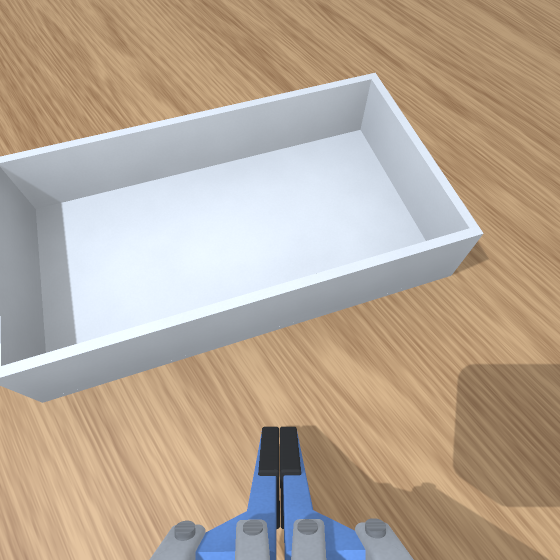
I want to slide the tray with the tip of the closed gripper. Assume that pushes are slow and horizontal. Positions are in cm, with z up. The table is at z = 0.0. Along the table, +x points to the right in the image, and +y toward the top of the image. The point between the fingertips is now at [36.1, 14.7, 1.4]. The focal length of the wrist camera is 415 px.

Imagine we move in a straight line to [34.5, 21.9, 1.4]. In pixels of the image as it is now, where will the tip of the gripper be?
[244, 273]

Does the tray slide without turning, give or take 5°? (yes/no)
yes

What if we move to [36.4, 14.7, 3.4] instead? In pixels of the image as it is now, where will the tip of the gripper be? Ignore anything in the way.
[290, 443]

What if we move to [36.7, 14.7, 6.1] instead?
[301, 431]

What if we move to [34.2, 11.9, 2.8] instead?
[214, 547]
